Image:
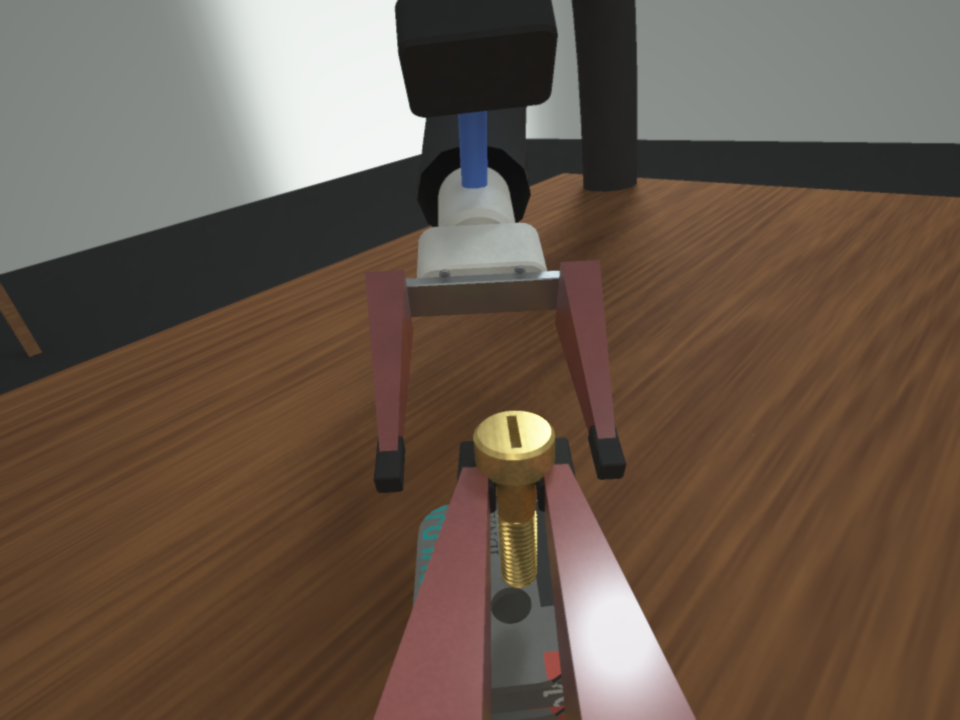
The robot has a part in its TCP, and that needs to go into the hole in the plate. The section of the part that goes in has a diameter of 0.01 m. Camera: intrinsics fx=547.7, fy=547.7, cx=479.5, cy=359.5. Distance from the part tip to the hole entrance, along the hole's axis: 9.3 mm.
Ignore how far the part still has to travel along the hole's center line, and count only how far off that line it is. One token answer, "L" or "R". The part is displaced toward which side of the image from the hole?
R

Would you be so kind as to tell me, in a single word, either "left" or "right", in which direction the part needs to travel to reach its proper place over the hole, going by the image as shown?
left

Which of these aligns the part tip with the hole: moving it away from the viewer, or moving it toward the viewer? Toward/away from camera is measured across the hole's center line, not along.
toward

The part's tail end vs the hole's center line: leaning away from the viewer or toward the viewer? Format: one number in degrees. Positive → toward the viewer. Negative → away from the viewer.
-2

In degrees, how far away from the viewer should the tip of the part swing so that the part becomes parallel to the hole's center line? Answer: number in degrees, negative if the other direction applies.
2
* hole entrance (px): [511, 604]
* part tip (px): [518, 574]
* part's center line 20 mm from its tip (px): [517, 519]
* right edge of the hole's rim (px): [531, 602]
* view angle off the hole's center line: 36°
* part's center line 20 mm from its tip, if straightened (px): [512, 522]
